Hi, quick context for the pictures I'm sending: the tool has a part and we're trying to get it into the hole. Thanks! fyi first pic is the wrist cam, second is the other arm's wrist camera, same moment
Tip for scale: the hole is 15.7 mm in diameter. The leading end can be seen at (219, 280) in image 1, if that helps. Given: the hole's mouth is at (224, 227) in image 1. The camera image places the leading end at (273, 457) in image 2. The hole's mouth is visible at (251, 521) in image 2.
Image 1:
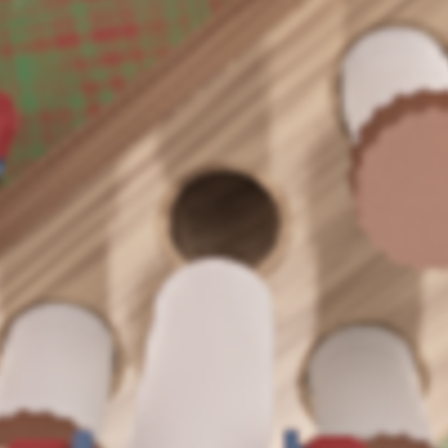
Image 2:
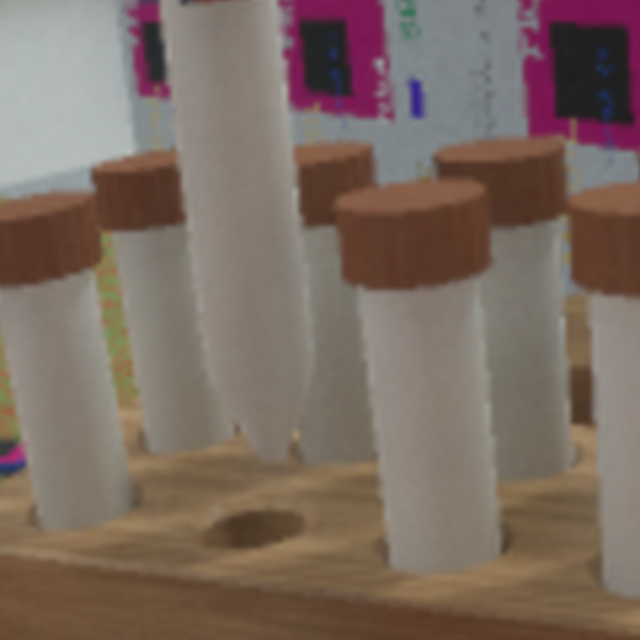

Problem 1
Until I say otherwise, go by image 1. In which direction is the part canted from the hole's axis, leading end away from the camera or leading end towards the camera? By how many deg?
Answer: 0°
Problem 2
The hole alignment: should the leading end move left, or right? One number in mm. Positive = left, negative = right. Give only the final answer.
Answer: -0.9
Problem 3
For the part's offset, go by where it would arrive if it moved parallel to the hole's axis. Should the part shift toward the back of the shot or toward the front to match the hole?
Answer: Toward the front
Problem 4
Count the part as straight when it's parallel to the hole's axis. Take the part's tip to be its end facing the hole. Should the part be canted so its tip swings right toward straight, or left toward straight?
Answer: Left
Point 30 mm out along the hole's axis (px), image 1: (226, 304)
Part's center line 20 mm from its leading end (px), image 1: (213, 335)
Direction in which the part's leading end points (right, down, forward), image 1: [-0.03, -0.33, 0.94]
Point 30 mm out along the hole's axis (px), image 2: (220, 320)
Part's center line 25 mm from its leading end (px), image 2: (251, 287)
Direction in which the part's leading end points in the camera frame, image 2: [0.07, 0.89, 0.45]
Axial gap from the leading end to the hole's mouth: 9.0 mm
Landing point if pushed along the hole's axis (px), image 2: (281, 515)
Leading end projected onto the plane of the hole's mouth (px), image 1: (218, 257)
